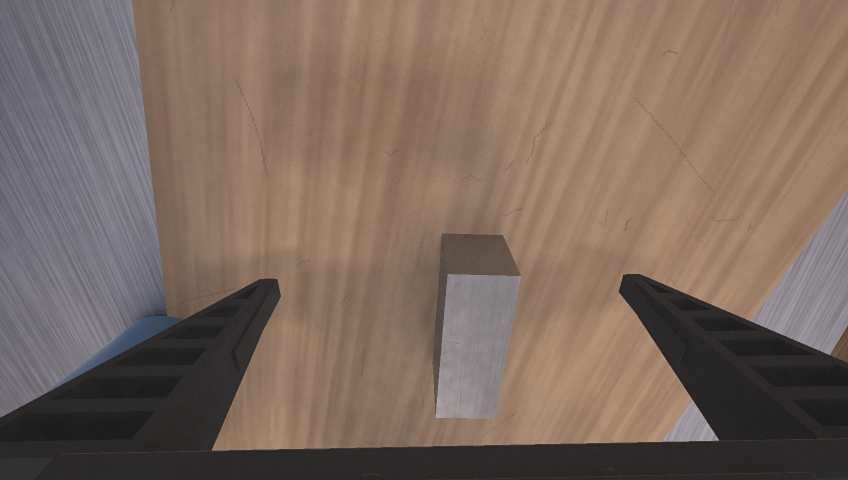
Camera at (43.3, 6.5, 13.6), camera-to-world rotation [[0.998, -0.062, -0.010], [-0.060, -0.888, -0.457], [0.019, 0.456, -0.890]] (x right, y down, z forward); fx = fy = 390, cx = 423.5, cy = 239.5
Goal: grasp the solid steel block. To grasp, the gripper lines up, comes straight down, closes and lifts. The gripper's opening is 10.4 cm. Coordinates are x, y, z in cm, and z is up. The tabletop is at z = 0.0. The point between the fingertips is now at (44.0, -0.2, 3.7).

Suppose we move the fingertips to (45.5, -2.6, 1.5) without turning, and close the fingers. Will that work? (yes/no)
yes

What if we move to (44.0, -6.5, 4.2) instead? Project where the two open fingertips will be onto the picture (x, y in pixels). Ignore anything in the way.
(314, 440) and (598, 435)

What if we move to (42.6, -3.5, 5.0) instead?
(248, 402) and (580, 396)

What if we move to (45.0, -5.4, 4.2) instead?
(339, 418) and (633, 413)
